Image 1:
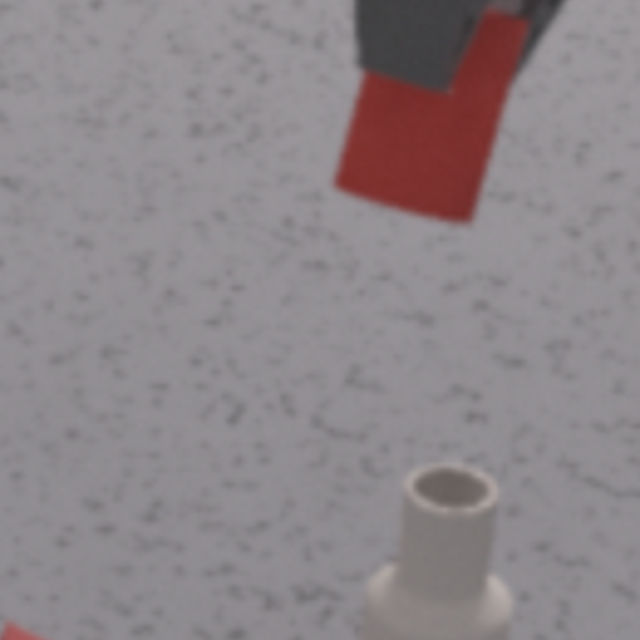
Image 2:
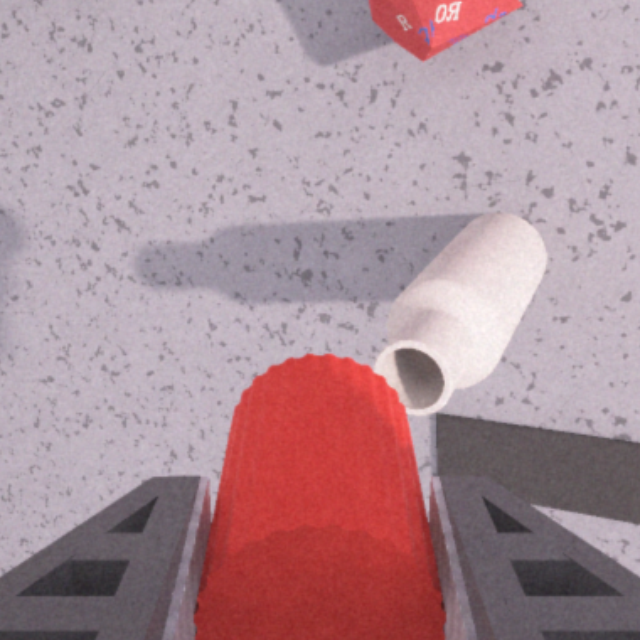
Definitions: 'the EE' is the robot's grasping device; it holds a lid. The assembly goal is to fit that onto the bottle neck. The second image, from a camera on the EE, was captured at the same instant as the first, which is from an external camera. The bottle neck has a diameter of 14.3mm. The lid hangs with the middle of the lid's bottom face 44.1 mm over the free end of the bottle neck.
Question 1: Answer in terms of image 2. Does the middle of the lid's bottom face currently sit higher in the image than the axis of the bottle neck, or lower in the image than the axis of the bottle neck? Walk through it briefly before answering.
Leading end at (319, 433), bottle neck at (411, 379)
Gap along the axis ≈ 44.1 mm
Pushed straight on, it lands at (424, 309)
Its miss has a component of 71.2 px toward the top of the picture
Scale that way ≈ 5.36 px/mm
Offset = 71.2 / 5.36 = 13.3 mm
=> higher

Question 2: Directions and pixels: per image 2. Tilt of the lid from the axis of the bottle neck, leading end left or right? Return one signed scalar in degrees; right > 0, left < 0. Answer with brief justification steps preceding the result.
Leading end at (319, 433)
30 mm back along its center line: (319, 622)
If it were straight, that would be at (184, 594)
The difference has a component of 128.2 px right
At about 10.74 px/mm, that's 128.2 / 10.74 = 11.9 mm
Its back end leans asin(11.9 / 30) = 23° that way, so its leading end points left
=> -23

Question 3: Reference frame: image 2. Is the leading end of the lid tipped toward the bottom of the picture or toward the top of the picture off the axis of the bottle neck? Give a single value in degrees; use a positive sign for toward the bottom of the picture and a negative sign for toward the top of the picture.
-2

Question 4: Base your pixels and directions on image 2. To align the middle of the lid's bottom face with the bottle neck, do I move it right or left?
left
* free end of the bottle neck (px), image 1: (451, 488)
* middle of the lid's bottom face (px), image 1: (402, 204)
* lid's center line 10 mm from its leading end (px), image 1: (420, 138)
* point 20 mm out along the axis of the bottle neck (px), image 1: (464, 374)
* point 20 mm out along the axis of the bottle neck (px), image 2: (372, 433)
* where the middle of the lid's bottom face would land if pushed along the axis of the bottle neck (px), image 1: (376, 459)
